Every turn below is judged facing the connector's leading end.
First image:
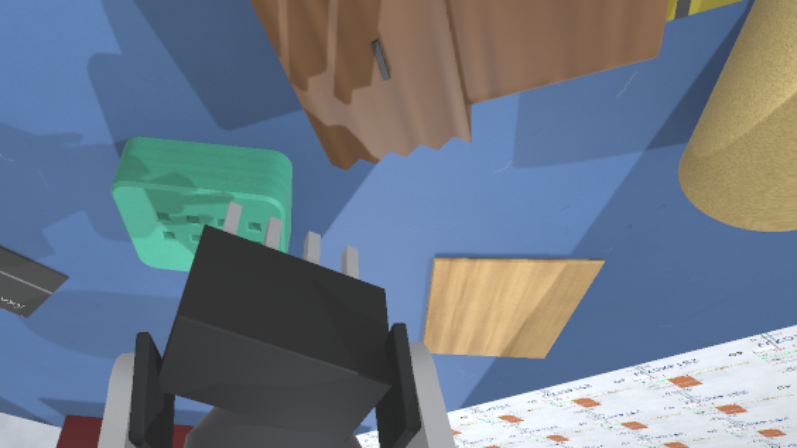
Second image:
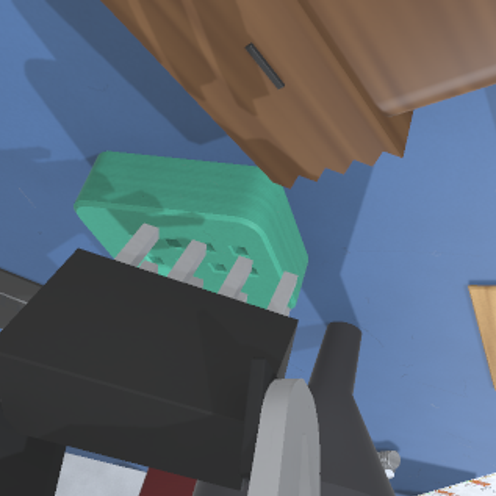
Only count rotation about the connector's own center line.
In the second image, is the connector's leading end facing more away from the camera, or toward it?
away
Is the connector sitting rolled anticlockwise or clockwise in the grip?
anticlockwise
